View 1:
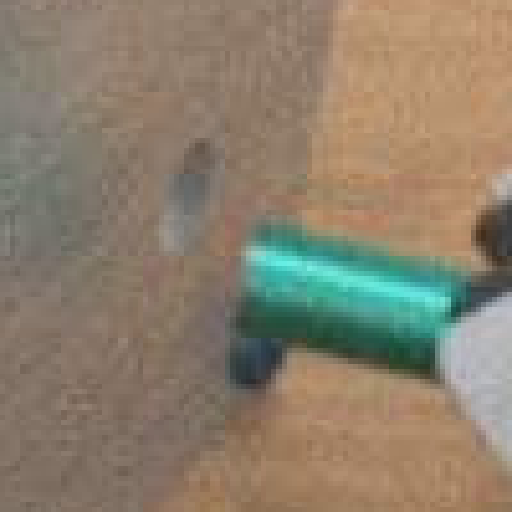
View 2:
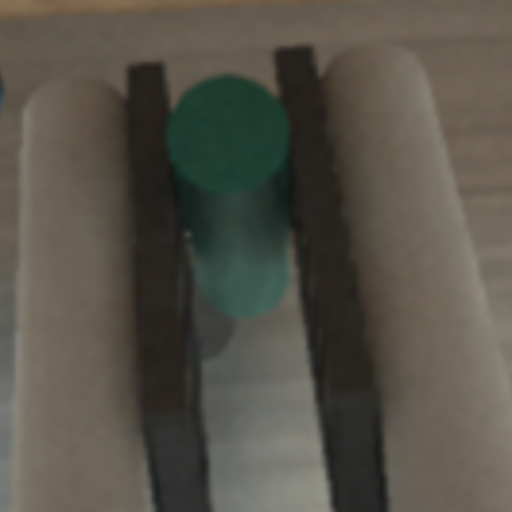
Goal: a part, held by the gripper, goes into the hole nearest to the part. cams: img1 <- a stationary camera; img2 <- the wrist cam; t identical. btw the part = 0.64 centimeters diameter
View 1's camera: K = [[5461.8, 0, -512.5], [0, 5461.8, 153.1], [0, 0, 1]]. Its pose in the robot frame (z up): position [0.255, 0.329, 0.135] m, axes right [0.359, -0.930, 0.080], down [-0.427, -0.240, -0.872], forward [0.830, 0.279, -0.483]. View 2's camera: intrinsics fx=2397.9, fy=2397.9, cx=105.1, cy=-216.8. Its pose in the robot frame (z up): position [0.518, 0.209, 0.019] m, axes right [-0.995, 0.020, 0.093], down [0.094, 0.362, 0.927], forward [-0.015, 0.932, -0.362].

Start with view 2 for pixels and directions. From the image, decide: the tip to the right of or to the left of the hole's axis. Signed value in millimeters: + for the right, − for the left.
2.7
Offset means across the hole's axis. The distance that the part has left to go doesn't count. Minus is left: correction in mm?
-2.7 mm
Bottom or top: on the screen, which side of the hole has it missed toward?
top
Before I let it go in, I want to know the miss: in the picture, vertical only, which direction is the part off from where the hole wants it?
Up
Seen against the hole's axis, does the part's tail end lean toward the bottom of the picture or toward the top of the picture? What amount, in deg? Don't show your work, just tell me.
Up, 0.4°
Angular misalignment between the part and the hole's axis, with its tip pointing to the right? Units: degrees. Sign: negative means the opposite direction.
11.9
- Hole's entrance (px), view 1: (186, 196)
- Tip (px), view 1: (247, 275)
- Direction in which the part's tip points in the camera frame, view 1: [-0.95, -0.24, 0.22]
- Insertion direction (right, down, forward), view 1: [-0.86, -0.30, 0.40]
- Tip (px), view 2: (243, 270)
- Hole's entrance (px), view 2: (192, 312)
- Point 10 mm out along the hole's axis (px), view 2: (217, 286)
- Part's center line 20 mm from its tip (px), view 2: (236, 204)
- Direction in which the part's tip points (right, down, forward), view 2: [0.08, 0.38, 0.92]
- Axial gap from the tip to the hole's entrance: 5.1 mm
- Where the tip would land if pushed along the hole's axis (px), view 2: (230, 283)
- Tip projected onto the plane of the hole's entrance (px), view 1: (160, 246)
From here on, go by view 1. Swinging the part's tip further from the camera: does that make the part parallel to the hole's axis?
Yes
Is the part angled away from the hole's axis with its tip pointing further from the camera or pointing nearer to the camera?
Nearer
